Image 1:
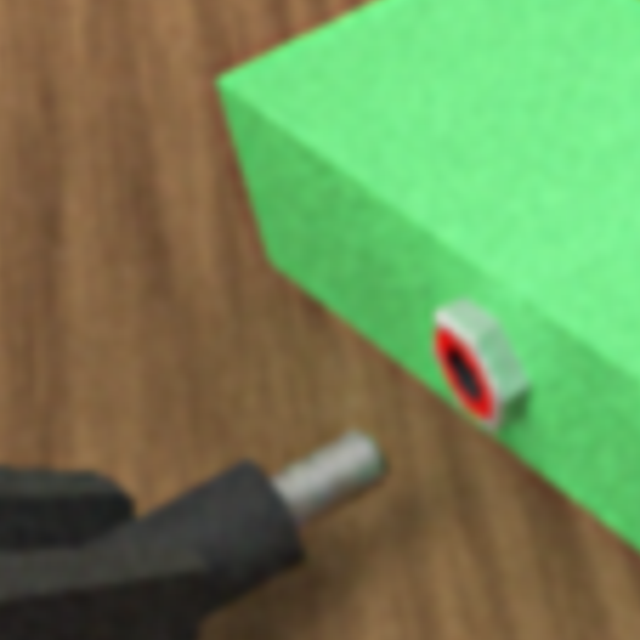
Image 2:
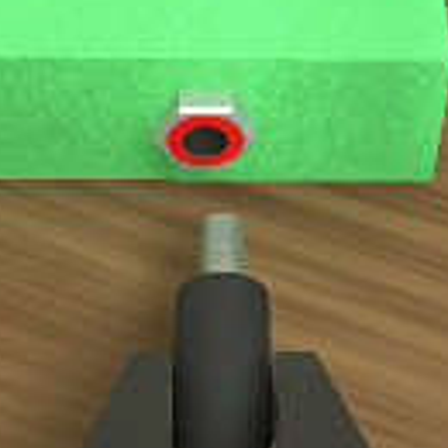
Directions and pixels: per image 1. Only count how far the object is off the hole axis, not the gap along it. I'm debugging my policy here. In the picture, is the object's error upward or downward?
Downward
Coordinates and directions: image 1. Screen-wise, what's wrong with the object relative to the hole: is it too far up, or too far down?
It's too far down on the screen.
